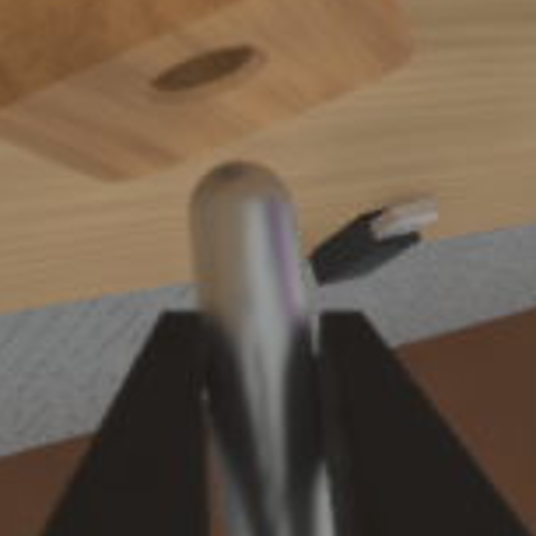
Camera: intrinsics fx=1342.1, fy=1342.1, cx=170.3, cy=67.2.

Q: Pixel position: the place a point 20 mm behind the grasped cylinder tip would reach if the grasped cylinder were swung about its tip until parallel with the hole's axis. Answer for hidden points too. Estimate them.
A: x=302, y=360
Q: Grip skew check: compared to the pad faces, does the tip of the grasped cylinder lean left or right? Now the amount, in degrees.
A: 6° left
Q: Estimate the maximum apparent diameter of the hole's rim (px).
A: 109
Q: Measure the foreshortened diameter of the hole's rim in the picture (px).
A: 36
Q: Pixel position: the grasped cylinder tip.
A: x=234, y=161
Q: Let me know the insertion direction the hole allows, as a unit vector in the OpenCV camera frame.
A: [-0.30, -0.89, 0.34]
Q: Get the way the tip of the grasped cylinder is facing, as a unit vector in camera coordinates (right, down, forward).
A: [-0.11, -0.97, 0.24]
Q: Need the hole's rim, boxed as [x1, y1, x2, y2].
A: [154, 51, 258, 100]
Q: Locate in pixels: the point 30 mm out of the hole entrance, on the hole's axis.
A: x=308, y=372
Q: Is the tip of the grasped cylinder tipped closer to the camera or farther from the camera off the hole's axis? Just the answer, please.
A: closer
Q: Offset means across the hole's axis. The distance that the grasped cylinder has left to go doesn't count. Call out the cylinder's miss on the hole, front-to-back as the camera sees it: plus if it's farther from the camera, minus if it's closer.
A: +2 mm
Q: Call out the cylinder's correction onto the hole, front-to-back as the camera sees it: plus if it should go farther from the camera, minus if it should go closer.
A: -2 mm
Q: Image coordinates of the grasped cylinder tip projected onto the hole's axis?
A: x=233, y=156
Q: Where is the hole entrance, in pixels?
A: x=206, y=76
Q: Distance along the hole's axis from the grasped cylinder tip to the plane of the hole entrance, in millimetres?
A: 9 mm
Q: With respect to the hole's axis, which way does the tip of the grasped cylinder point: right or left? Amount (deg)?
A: 12° right
